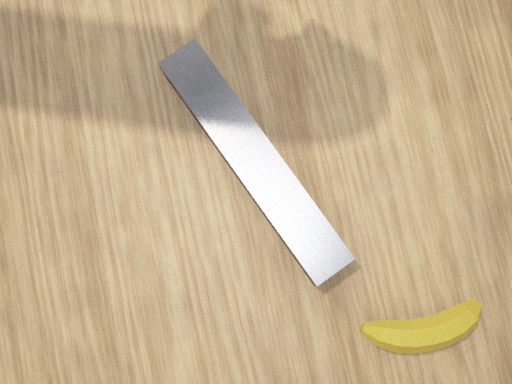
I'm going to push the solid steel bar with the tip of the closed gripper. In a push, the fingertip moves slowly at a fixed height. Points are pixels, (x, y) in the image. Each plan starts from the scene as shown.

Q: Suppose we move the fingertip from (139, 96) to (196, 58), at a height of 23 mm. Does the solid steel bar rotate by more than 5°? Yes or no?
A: Yes

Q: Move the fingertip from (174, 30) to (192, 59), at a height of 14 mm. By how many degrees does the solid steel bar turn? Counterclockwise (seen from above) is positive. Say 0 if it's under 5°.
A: 0

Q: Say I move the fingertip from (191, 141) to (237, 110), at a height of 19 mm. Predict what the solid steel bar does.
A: It slides, and turns clockwise by about 15° (seen from above).

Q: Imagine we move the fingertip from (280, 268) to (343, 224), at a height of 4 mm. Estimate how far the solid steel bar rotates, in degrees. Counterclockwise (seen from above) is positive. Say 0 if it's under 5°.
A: 22

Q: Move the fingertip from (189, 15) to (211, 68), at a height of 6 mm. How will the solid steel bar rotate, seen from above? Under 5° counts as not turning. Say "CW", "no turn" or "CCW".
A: no turn

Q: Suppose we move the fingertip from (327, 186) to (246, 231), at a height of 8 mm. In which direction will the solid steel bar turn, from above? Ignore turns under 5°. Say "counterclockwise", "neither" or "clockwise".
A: clockwise

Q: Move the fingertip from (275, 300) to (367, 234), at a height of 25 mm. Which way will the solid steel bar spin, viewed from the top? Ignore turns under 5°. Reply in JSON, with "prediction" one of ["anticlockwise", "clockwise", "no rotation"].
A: {"prediction": "anticlockwise"}

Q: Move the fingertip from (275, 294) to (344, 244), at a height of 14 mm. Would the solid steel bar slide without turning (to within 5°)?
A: No.

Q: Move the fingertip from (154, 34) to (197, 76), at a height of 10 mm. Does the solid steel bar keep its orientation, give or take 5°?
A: Yes

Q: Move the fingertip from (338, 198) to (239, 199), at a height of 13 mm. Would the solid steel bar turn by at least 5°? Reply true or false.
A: true
